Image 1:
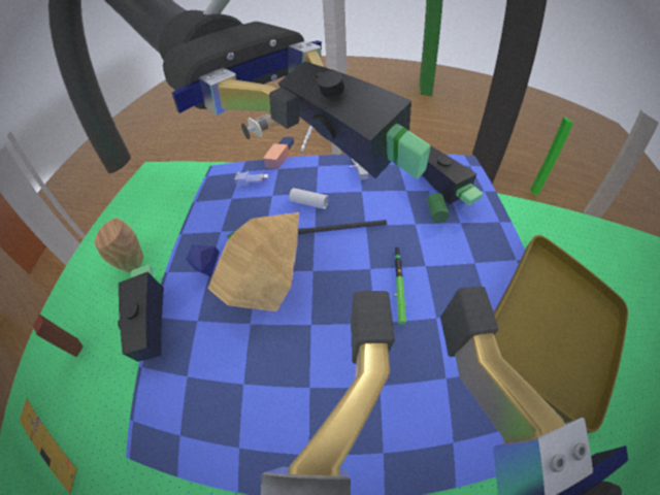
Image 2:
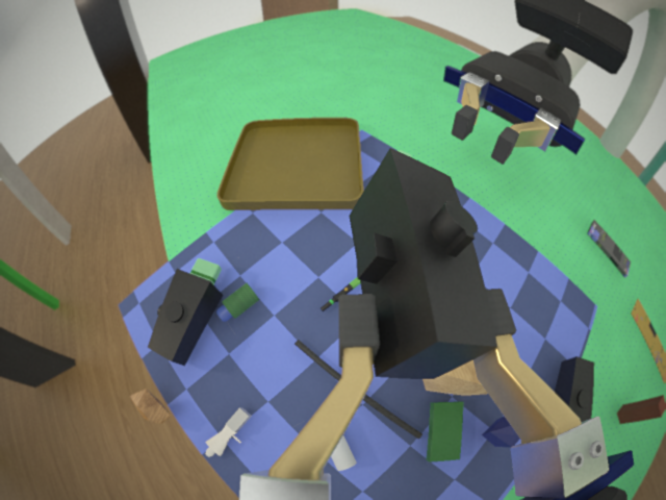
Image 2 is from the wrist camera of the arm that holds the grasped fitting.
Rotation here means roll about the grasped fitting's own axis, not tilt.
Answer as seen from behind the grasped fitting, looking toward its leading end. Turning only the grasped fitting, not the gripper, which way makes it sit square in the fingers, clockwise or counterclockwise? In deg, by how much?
23 degrees counterclockwise
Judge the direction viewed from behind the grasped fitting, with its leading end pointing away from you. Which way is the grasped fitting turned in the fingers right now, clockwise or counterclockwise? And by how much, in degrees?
23 degrees clockwise
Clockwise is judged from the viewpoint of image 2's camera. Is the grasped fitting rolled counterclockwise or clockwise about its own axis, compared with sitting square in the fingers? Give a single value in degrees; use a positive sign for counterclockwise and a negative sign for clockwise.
-23
